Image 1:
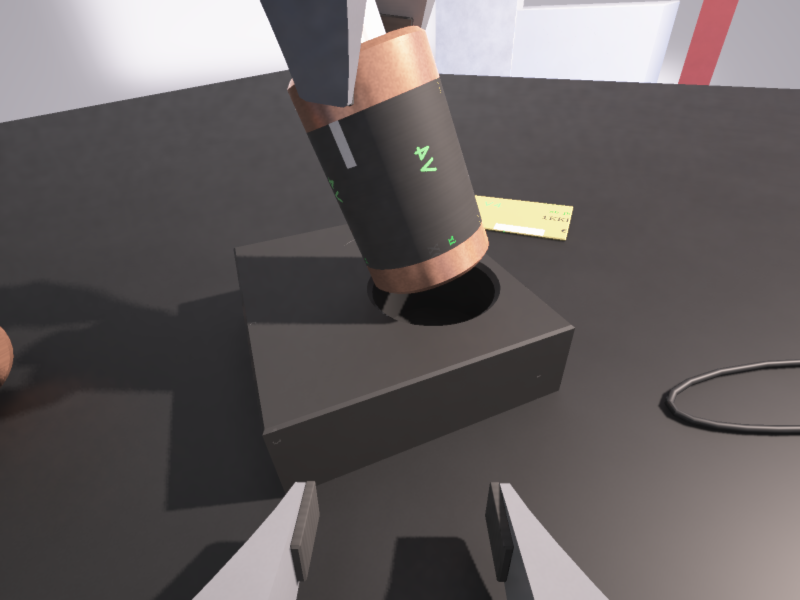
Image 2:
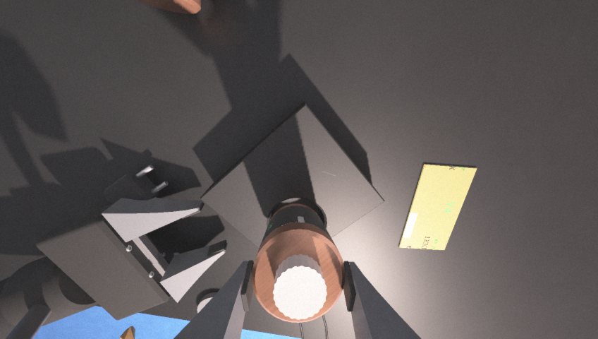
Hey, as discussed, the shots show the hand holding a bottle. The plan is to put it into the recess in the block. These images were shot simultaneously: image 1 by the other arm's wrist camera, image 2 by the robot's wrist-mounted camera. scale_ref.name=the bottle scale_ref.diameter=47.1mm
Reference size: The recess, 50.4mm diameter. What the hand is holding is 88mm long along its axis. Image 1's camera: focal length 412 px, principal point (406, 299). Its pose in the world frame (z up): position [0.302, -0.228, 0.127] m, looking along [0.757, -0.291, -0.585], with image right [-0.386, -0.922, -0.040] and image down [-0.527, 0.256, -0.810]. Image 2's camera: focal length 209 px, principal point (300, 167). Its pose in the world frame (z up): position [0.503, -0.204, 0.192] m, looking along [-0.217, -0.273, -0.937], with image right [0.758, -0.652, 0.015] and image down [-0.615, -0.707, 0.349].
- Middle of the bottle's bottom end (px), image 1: (431, 264)
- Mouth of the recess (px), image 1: (432, 284)
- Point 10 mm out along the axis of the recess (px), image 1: (432, 263)
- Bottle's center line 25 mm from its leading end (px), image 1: (409, 205)
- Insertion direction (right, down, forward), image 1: [0.04, 0.81, 0.58]
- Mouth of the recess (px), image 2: (296, 223)
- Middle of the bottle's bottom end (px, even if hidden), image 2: (295, 230)
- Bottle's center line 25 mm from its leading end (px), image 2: (296, 241)
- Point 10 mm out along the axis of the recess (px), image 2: (296, 230)
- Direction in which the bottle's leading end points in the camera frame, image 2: [-0.05, -0.01, 1.00]
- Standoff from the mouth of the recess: 10.1 mm
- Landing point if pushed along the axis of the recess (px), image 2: (295, 223)
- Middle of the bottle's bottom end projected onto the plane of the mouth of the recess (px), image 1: (431, 285)
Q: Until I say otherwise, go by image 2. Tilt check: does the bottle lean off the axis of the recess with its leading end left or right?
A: Left
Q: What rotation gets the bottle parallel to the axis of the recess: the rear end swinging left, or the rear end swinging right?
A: Left
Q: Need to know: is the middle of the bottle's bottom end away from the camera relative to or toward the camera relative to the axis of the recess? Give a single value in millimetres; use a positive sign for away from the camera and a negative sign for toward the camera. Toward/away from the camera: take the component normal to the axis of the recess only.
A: -0.3
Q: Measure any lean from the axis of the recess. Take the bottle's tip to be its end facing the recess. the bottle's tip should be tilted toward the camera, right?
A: yes
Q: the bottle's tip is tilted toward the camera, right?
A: no
